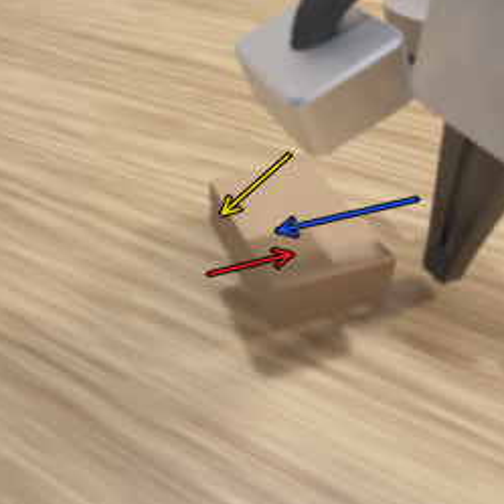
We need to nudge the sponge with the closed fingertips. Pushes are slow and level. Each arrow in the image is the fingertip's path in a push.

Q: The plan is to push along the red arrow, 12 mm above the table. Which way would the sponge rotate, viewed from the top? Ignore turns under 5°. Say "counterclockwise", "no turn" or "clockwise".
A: counterclockwise

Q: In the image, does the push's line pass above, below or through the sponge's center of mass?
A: Below it

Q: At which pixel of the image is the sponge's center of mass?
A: (292, 235)

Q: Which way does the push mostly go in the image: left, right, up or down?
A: right

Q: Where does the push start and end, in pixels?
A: From (209, 274) to (291, 254)
